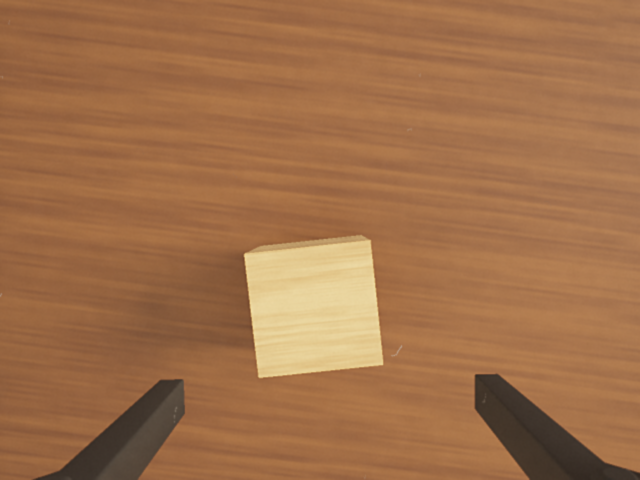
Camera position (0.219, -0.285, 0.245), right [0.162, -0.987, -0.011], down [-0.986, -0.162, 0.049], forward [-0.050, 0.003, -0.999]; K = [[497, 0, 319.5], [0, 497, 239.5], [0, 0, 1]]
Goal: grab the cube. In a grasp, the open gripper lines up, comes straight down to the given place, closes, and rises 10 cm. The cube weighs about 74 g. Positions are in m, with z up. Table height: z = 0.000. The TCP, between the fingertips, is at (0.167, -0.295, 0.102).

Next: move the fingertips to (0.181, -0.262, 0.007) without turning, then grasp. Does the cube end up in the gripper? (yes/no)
no

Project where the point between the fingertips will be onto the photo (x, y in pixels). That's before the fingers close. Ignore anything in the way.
(264, 285)
